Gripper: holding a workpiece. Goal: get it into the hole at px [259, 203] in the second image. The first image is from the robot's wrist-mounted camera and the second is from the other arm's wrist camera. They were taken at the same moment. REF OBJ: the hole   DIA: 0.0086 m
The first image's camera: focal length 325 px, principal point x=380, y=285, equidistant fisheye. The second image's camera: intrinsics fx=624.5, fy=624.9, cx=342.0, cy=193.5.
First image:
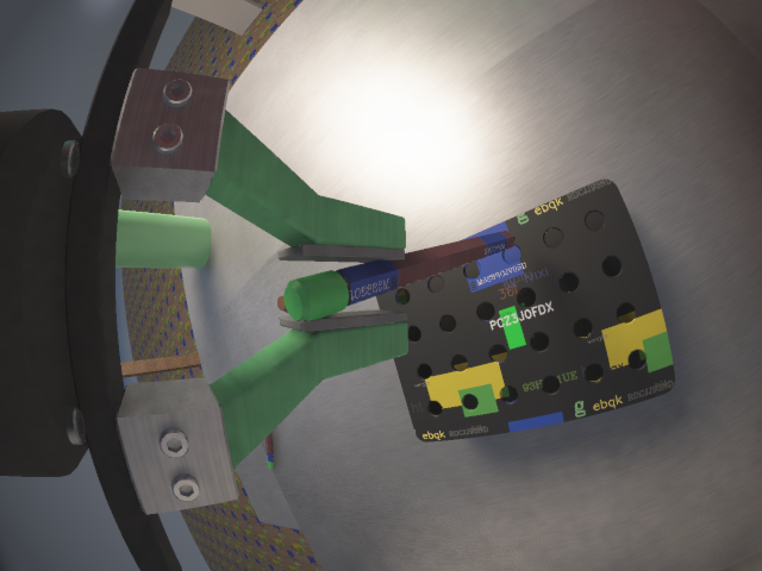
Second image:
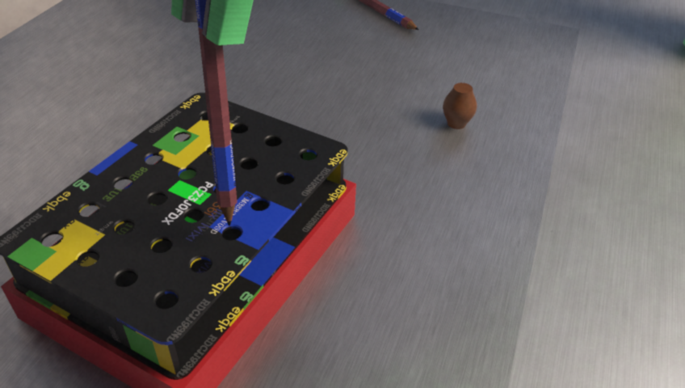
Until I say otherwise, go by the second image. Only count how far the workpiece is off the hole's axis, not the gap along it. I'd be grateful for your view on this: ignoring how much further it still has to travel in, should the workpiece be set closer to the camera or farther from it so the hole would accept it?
farther
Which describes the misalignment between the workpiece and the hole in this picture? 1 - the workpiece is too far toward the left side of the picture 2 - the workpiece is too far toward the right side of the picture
1
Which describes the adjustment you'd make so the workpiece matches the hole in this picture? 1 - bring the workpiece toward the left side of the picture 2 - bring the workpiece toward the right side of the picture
2
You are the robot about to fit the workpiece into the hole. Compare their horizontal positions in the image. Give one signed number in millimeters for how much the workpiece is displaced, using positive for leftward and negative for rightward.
+14 mm
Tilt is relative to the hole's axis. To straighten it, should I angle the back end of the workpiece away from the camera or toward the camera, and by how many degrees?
Toward the camera, 14.9 degrees
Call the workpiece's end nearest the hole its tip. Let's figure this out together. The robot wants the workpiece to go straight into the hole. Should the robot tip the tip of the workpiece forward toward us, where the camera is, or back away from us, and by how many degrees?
Back away from us, 14.9 degrees.
